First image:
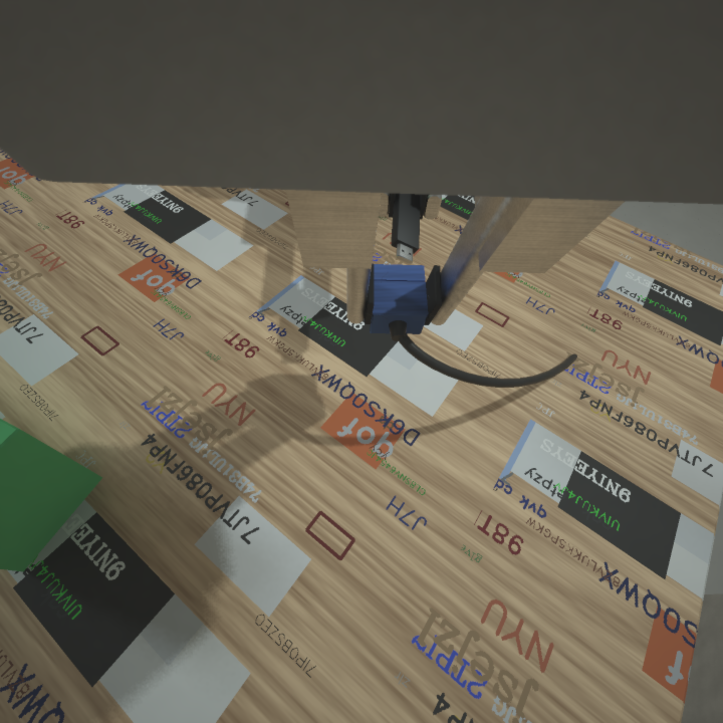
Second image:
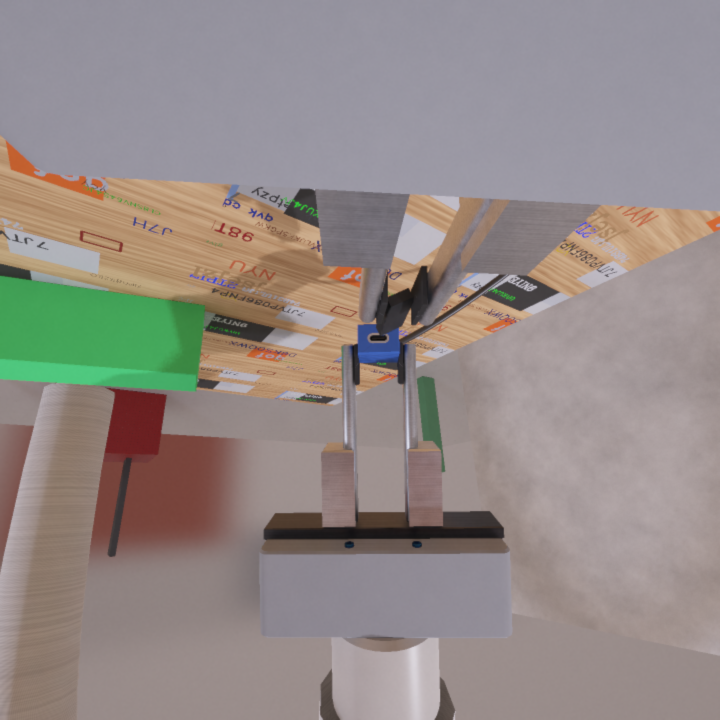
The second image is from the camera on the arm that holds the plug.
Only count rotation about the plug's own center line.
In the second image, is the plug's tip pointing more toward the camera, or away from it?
away

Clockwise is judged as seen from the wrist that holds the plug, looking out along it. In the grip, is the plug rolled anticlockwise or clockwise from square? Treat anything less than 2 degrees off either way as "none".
anticlockwise

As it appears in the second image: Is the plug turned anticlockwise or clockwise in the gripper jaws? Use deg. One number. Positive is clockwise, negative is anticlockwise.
-28
